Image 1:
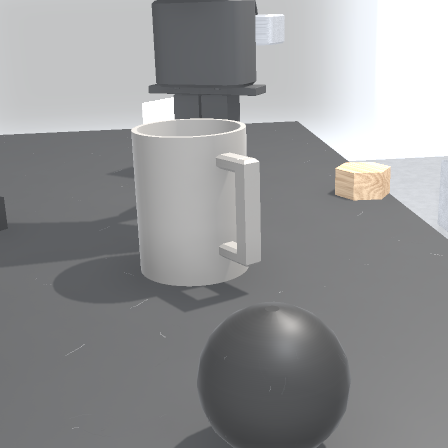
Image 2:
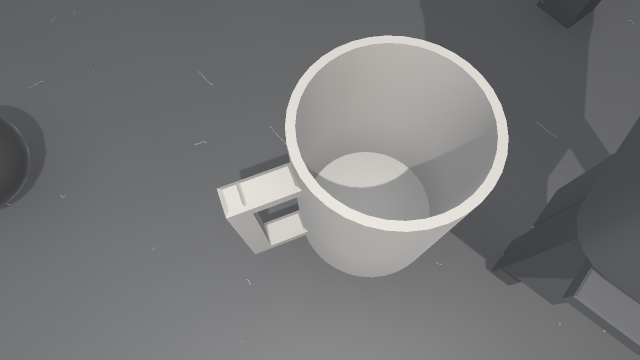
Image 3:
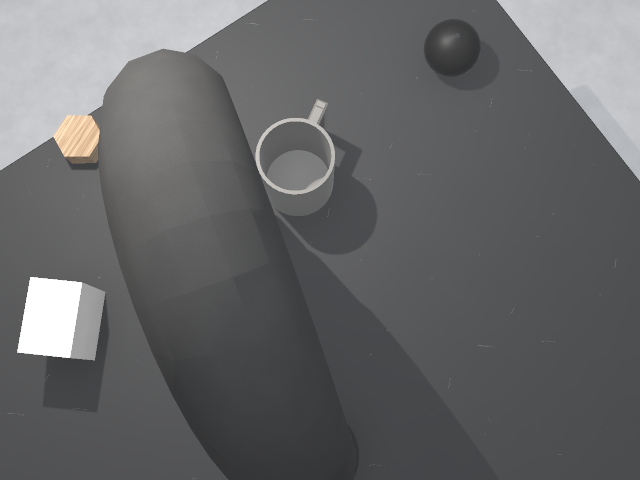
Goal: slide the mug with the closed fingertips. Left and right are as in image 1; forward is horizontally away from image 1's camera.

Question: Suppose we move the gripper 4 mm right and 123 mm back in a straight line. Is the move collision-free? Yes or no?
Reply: No
